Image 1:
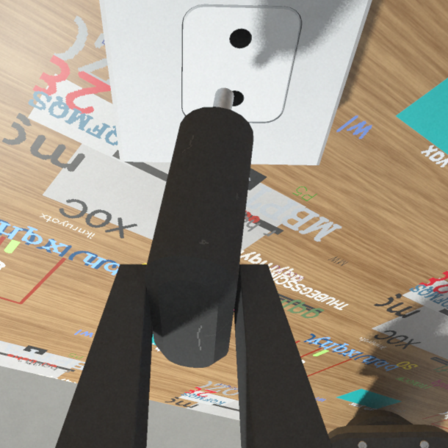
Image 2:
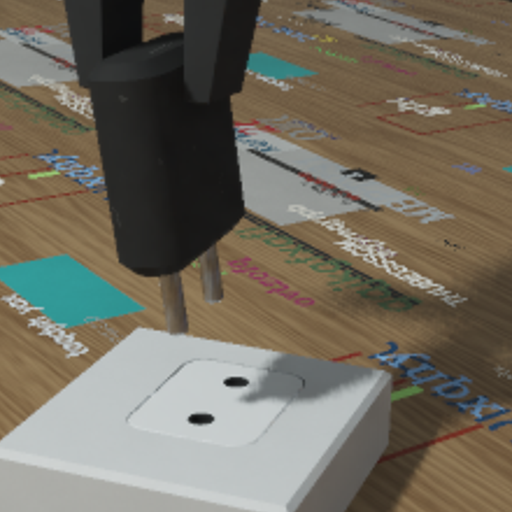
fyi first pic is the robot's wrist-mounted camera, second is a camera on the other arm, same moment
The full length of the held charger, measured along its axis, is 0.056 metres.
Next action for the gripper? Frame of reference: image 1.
Tilt the held charger's rear end 8° to the right, pivoting on its leading end. Shift the held charger 4.5 mm to the right and 0.9 mm nearer to the camera. Then push it straight in.
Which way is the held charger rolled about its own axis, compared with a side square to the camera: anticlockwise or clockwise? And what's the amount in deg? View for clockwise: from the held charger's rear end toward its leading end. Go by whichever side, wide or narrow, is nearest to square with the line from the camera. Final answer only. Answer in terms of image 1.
5° anticlockwise
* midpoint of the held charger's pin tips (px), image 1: (222, 125)
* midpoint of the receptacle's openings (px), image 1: (237, 70)
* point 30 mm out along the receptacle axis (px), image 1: (242, 151)
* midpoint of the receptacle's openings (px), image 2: (219, 400)
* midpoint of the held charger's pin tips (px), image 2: (196, 316)
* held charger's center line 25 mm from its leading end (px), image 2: (179, 201)
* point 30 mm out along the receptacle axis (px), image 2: (218, 271)
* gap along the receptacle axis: 19.7 mm
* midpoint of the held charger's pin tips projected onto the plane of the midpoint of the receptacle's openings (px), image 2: (198, 399)
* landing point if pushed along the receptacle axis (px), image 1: (220, 74)
